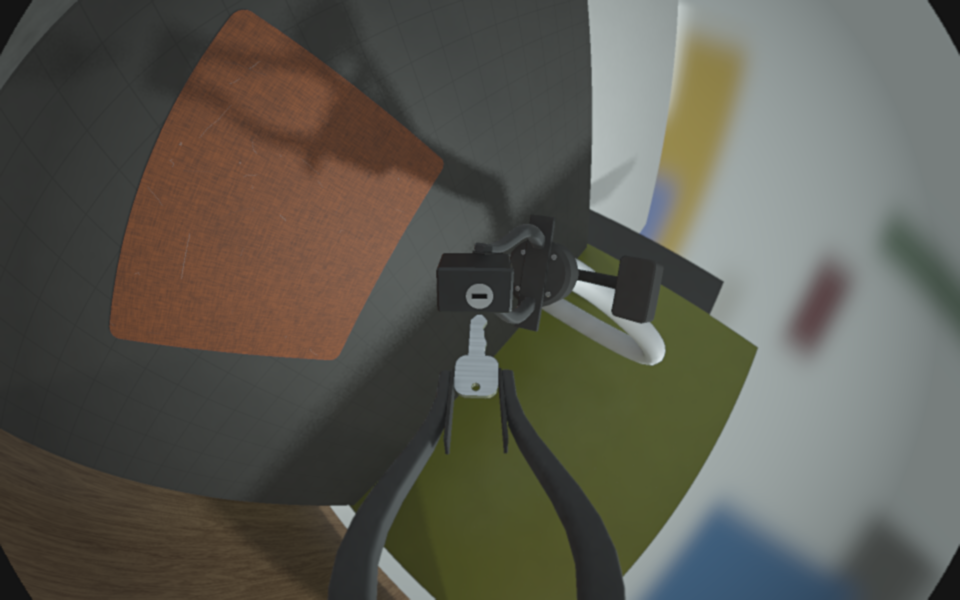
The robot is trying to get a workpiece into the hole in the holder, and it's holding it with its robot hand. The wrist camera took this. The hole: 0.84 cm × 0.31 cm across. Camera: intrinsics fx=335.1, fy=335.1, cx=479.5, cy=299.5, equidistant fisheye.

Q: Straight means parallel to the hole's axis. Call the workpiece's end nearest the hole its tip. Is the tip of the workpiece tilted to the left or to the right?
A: The tip is tilted to the right.
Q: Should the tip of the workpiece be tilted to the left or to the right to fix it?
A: The tip should be tilted to the left.
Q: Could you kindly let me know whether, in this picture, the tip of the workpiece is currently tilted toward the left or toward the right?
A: The tip is tilted toward the right.
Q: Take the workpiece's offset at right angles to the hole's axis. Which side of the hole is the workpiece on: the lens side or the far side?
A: the far side
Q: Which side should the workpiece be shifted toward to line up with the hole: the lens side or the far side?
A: the lens side
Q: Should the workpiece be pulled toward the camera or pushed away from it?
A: pulled
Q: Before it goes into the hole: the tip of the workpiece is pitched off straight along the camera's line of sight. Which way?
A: Toward the lens
